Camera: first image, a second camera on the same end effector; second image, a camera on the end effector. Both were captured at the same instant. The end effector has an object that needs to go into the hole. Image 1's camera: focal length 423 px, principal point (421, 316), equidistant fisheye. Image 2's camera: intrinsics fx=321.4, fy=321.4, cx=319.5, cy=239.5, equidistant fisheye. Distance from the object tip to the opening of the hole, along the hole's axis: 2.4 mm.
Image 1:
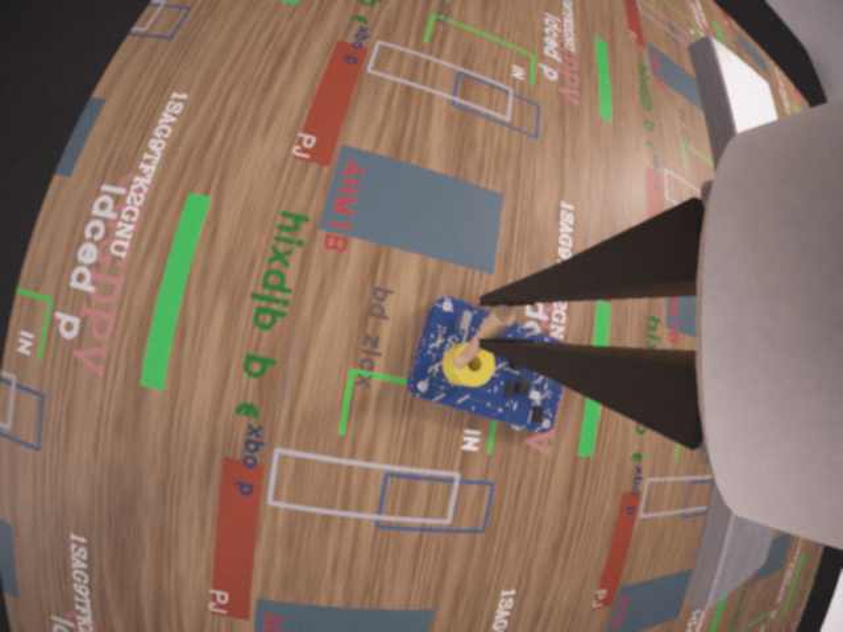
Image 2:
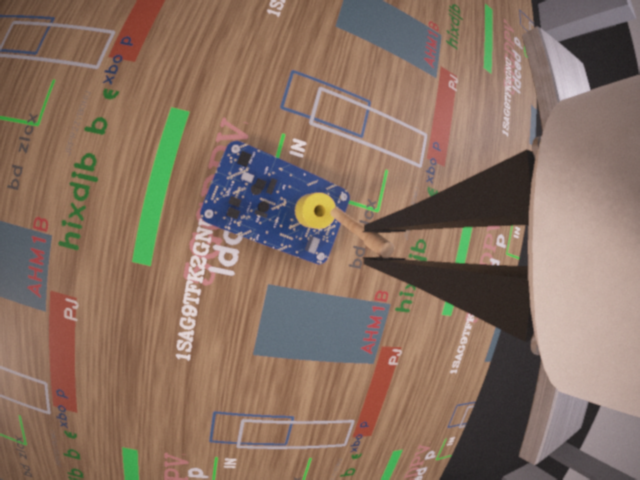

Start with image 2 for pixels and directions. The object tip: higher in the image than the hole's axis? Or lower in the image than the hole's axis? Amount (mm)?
Lower, 0.6 mm
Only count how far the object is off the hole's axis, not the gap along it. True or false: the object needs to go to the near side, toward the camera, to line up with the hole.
True
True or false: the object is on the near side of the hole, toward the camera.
False
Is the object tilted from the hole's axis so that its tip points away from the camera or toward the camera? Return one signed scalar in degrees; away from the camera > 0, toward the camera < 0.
-5
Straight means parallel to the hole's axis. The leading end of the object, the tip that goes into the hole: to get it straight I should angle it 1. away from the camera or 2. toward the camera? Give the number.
1
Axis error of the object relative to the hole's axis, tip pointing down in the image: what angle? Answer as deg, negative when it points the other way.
-18
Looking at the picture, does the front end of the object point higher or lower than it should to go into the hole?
higher
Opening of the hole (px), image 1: (474, 363)
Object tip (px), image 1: (459, 363)
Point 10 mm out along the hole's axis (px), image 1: (484, 363)
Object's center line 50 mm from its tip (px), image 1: (500, 318)
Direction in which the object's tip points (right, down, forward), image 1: [-0.21, 0.41, 0.89]
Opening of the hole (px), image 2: (319, 210)
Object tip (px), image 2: (335, 212)
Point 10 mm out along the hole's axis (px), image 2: (326, 211)
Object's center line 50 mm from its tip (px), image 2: (383, 247)
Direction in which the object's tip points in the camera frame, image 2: [-0.40, -0.39, 0.83]
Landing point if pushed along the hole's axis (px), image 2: (333, 212)
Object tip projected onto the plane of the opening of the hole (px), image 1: (457, 363)
